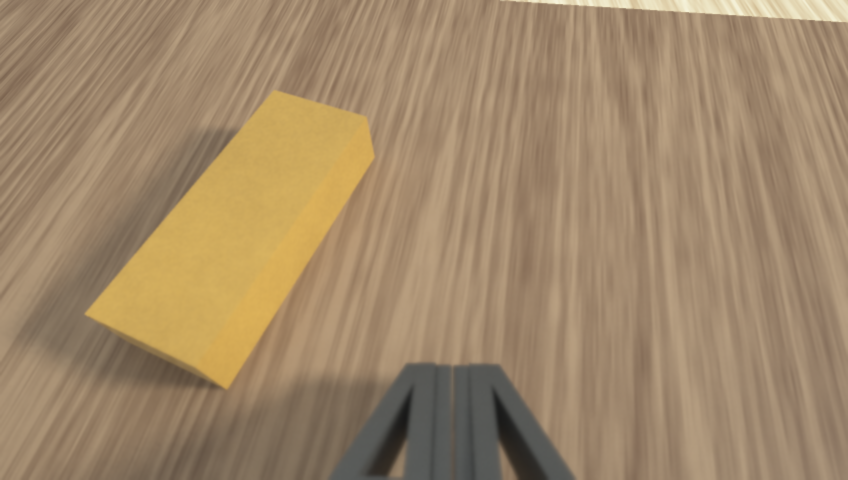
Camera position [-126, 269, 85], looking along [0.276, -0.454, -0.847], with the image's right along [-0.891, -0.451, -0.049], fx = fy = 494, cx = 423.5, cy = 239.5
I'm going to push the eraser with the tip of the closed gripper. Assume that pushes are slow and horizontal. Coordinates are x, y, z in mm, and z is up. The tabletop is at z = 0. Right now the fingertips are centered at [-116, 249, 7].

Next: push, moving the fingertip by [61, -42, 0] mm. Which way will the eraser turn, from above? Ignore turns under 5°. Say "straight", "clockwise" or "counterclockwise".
counterclockwise

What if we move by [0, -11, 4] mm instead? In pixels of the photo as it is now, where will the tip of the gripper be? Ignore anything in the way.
[481, 313]

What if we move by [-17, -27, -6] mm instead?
[600, 303]
